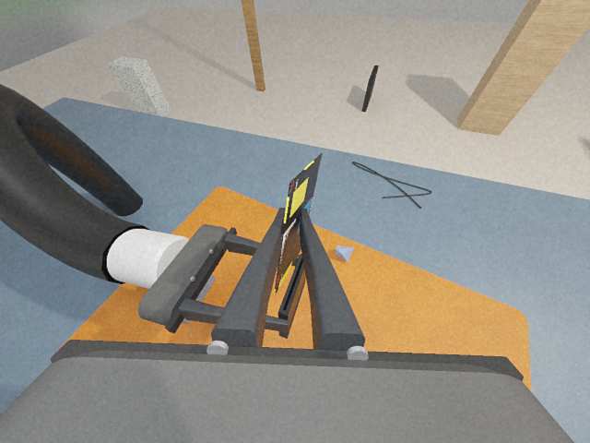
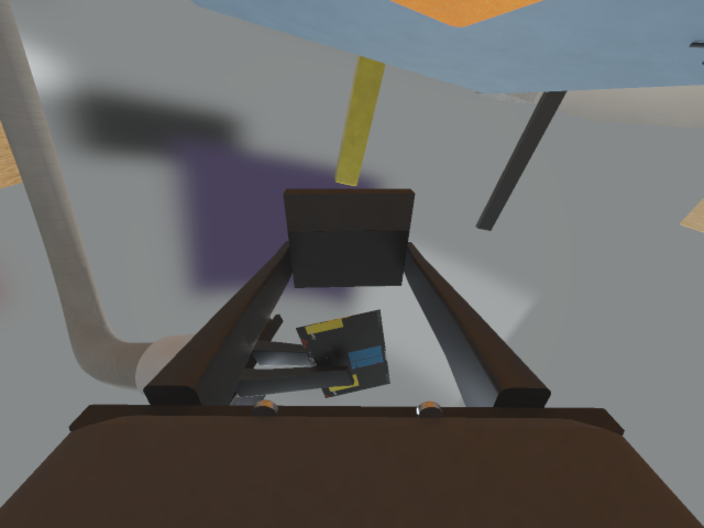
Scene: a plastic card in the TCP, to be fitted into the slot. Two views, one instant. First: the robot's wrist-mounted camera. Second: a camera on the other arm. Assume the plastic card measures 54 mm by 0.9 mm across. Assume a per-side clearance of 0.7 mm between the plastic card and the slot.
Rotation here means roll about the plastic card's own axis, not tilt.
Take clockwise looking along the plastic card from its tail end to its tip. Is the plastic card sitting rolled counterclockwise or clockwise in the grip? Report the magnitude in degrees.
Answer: 21.0° clockwise

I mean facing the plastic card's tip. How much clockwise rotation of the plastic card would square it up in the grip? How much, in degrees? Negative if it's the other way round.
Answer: 21.0

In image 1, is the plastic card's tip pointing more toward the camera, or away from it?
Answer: Away

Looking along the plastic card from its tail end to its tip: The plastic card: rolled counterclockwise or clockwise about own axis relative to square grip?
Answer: Clockwise
